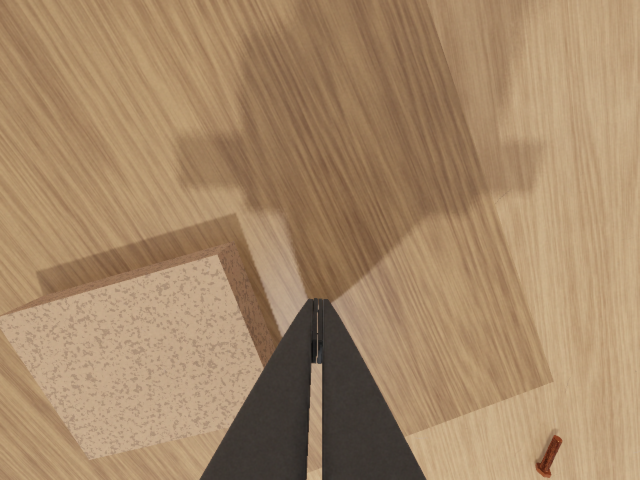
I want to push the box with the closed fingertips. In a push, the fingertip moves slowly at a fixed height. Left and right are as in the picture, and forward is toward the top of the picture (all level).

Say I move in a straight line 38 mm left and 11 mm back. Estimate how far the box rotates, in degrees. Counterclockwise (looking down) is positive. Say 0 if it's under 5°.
0
